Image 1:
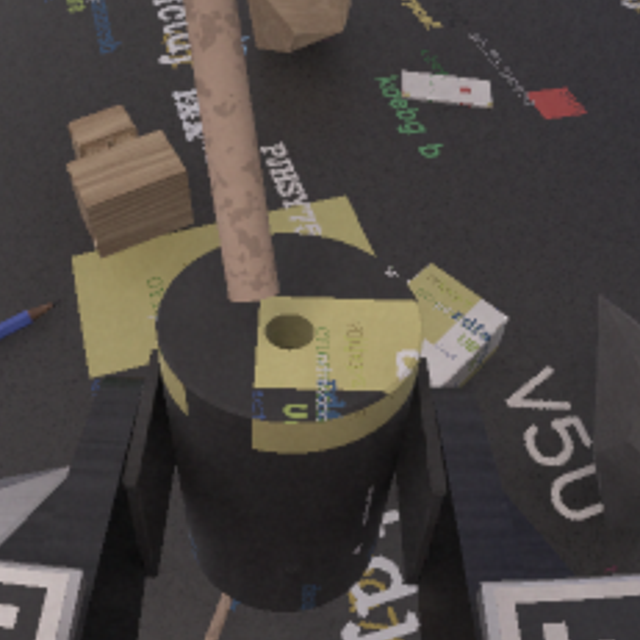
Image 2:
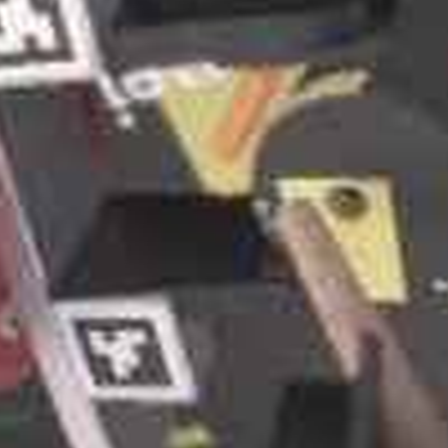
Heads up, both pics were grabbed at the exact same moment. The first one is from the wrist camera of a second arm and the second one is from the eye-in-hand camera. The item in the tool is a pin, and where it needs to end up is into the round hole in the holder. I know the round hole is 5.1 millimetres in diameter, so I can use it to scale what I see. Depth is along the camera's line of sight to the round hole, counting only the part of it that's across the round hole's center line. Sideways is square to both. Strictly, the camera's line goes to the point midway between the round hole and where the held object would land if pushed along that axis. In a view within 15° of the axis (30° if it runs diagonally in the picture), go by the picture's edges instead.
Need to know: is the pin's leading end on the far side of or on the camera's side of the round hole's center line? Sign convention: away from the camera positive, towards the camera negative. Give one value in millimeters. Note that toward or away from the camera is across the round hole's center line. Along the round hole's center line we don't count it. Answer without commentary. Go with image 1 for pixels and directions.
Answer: -2.8

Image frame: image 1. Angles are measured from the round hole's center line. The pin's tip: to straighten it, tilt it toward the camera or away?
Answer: Away, by 30°.

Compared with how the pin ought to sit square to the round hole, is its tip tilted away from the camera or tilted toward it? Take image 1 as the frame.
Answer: Toward it

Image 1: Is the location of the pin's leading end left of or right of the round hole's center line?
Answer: left

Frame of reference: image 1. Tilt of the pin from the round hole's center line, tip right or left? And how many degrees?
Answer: right, 9 deg

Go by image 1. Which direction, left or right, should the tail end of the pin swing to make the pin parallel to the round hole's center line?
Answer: right
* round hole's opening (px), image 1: (289,331)
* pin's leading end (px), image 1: (254,295)
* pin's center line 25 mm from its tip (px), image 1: (212,20)
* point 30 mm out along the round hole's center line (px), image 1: (298,52)
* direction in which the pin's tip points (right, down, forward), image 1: [0.14, 0.96, 0.26]
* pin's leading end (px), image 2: (298,216)
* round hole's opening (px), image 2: (346,204)
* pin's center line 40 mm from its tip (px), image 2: (395,403)
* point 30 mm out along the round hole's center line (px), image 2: (265,385)
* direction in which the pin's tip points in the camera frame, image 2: [-0.30, -0.43, 0.85]
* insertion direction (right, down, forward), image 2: [0.19, -0.63, 0.75]
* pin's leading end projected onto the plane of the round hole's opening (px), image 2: (317,178)
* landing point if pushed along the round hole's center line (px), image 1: (255,351)
